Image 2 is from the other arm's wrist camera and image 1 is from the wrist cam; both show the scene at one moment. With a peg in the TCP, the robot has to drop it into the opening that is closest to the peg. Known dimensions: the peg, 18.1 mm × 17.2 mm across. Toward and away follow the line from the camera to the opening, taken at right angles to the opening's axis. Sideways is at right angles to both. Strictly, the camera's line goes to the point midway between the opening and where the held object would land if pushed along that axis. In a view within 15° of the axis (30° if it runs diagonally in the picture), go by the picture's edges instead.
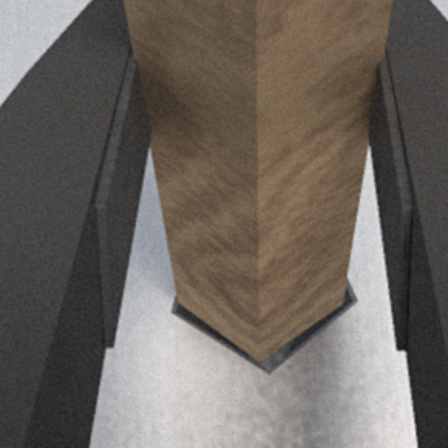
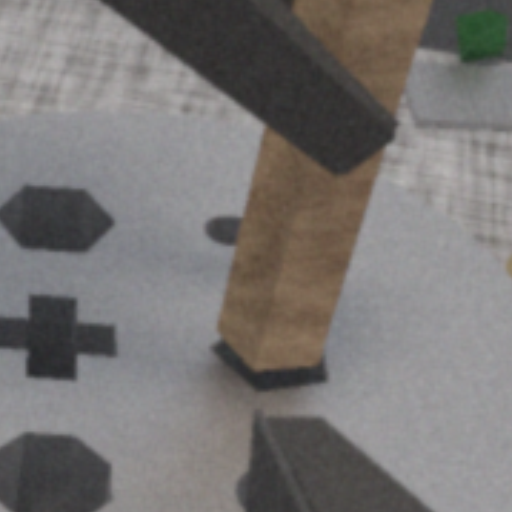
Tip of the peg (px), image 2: (270, 342)
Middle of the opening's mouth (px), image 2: (273, 353)

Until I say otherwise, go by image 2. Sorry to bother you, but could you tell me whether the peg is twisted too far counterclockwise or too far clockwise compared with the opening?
Clockwise
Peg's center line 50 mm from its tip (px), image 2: (340, 87)
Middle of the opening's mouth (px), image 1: (262, 277)
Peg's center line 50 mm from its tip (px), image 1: (258, 78)
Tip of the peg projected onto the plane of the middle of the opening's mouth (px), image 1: (260, 285)
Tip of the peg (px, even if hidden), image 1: (260, 280)
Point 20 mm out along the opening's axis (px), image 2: (299, 260)
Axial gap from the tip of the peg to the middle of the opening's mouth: 2 mm
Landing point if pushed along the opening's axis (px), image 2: (267, 351)
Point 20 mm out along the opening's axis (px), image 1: (262, 213)

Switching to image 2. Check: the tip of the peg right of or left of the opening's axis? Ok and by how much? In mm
Left, 1 mm

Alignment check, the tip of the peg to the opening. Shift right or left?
Right
